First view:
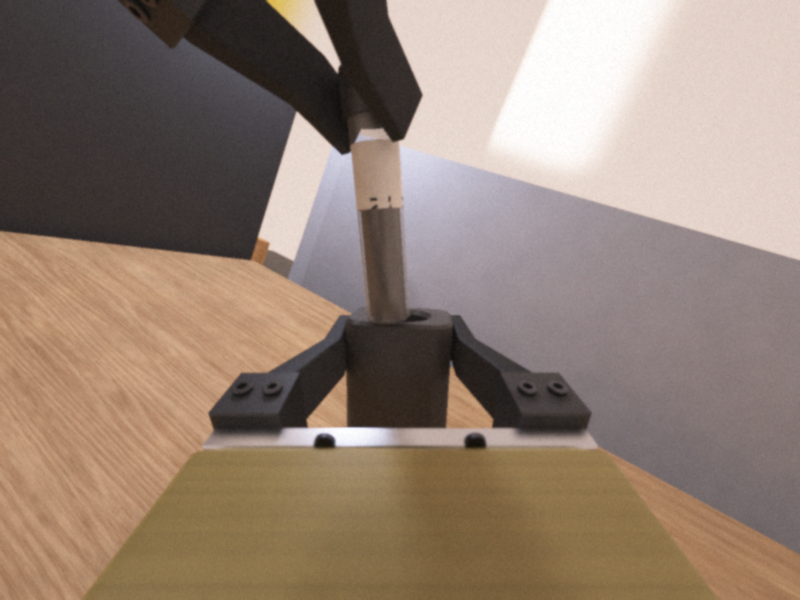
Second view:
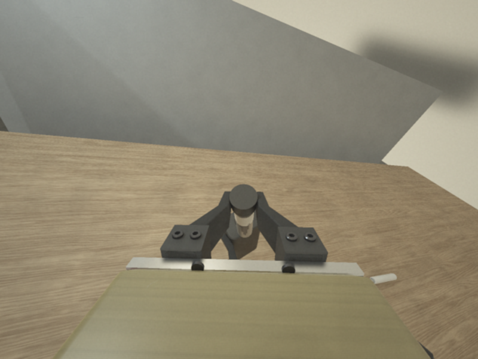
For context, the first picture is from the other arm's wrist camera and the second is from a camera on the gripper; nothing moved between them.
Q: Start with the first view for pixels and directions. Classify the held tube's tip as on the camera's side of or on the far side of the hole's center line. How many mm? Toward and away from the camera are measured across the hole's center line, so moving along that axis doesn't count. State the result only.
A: 10.2 mm to the camera's side

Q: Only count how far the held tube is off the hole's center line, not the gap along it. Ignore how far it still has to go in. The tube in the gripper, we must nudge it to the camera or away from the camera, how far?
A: Away from the camera, 10.2 mm.

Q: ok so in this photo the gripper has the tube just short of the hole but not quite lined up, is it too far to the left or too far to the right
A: too far to the left

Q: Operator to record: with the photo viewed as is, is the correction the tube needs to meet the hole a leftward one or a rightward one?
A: Rightward

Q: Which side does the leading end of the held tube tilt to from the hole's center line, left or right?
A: Right

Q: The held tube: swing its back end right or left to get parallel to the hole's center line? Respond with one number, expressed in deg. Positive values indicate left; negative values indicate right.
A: -5.1

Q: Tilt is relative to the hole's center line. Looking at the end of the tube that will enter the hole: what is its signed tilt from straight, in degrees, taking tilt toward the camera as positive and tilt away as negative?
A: -4.1°

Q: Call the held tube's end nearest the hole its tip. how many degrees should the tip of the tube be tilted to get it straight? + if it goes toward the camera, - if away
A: +4.1°

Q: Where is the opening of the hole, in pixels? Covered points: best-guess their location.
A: (406, 314)

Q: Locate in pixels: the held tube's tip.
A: (388, 317)

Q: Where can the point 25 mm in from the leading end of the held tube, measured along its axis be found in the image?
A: (383, 252)

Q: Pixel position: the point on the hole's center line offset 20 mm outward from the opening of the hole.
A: (408, 267)

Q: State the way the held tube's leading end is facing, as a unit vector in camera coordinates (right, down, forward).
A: [0.06, 0.96, 0.27]

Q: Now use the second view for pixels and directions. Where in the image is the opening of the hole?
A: (243, 219)

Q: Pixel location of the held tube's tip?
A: (244, 230)

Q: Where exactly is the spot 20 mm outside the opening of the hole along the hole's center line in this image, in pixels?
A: (244, 211)

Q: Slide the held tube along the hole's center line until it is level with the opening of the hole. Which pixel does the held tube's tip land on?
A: (244, 230)

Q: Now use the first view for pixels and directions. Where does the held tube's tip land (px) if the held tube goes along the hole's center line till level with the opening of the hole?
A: (388, 321)
